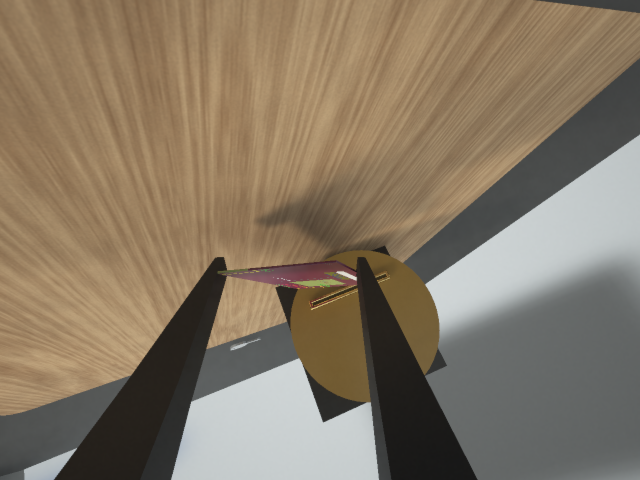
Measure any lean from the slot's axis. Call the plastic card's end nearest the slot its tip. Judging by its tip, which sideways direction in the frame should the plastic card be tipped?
Left
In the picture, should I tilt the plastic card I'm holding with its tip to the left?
Yes
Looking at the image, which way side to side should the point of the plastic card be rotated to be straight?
Left
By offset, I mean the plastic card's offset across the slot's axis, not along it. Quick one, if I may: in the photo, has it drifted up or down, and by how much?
Down, 1.8 mm
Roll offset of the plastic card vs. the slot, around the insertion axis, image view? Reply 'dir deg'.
cw 22
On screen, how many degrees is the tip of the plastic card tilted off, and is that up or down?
9°, up
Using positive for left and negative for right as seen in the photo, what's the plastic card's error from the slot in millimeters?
+10.4 mm
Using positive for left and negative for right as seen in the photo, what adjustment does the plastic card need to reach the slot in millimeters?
-10.4 mm
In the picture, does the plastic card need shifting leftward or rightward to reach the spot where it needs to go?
It needs shifting rightward.
